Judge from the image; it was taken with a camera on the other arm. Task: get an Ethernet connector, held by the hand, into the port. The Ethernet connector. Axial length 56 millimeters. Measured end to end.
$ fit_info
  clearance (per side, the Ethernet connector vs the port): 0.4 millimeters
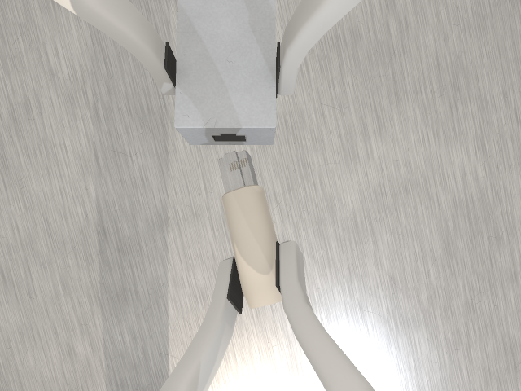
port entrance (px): [229, 138]
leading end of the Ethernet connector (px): [234, 157]
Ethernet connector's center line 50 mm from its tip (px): [265, 285]
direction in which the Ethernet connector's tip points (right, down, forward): [-0.24, -0.93, 0.27]
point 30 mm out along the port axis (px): [228, 216]
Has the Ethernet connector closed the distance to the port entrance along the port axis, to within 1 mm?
no
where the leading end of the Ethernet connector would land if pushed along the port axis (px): [234, 140]
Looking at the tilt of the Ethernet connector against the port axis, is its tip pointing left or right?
left
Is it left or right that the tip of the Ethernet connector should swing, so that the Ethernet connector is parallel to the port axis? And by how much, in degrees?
right, 13 deg
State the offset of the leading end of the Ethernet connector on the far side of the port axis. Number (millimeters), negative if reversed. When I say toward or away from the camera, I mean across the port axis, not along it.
3.3
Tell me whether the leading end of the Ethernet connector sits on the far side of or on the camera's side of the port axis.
far side
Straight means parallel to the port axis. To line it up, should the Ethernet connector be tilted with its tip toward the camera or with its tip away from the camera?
Tilt it 11° with its tip toward the camera.
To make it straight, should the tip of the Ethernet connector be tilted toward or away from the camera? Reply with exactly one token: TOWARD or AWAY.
TOWARD
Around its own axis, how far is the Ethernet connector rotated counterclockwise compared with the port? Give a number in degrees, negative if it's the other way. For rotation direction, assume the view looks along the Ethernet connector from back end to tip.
15
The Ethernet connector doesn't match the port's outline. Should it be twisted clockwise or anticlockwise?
clockwise
